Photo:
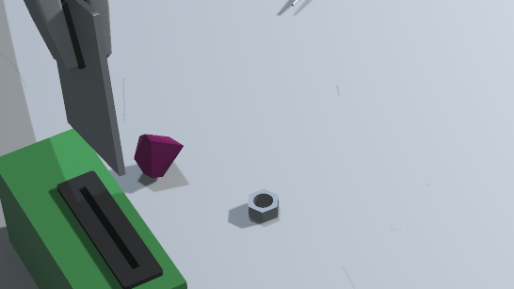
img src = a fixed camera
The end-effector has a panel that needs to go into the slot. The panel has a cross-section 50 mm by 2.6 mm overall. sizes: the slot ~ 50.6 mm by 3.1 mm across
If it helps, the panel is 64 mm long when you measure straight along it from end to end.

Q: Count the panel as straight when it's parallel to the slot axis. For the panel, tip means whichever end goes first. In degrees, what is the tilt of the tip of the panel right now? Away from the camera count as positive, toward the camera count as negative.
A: -14.5°
